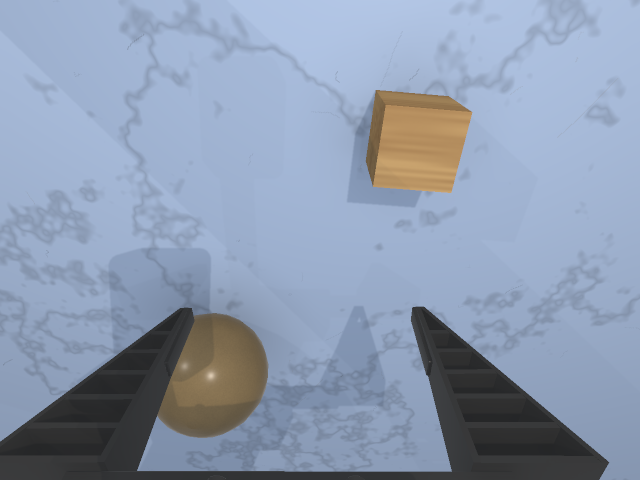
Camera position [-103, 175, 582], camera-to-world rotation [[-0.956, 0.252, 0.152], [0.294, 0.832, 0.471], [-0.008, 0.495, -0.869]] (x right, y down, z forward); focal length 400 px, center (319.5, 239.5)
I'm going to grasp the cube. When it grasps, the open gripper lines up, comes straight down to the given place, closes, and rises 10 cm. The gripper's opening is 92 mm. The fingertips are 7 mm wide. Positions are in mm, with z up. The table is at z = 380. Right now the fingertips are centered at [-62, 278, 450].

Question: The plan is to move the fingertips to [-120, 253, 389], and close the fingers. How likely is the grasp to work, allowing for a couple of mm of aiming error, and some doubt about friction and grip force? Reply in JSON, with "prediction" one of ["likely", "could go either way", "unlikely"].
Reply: {"prediction": "could go either way"}

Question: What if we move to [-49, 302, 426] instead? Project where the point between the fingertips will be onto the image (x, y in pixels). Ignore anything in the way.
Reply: [293, 322]

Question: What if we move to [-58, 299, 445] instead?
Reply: [306, 343]

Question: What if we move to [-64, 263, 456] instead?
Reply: [292, 293]

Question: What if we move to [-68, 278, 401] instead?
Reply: [317, 249]

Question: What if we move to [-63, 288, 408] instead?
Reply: [312, 274]

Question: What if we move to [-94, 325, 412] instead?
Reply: [387, 318]

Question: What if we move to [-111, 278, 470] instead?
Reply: [426, 320]

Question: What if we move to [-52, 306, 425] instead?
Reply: [302, 326]
